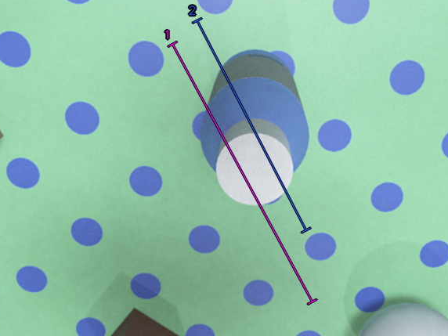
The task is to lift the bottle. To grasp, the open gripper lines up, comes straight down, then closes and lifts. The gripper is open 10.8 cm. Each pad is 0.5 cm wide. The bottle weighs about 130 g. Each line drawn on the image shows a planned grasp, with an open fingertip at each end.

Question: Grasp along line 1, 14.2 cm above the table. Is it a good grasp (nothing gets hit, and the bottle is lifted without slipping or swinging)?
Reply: No
